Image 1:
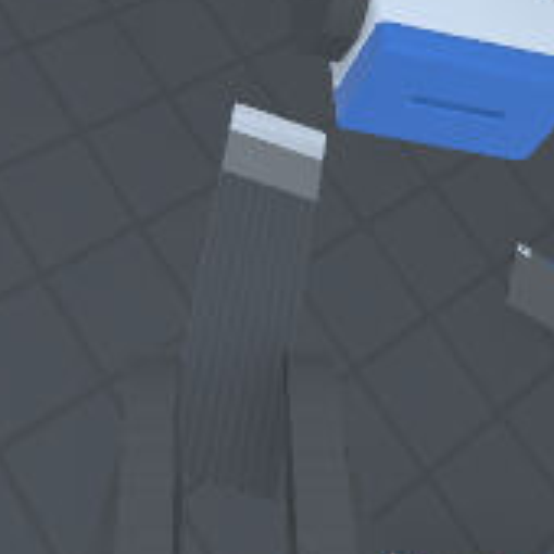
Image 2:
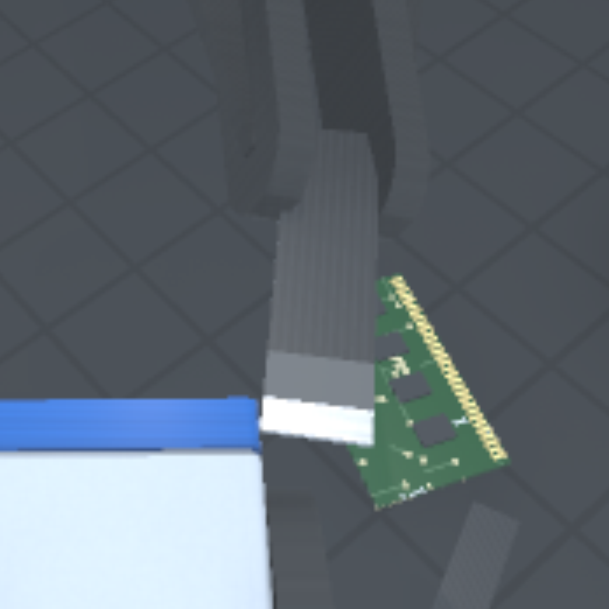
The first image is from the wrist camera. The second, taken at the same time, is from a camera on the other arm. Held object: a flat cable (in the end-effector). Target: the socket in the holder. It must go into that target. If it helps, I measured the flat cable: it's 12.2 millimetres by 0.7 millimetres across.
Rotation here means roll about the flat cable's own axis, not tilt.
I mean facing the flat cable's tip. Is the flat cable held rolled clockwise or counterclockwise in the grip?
Counterclockwise
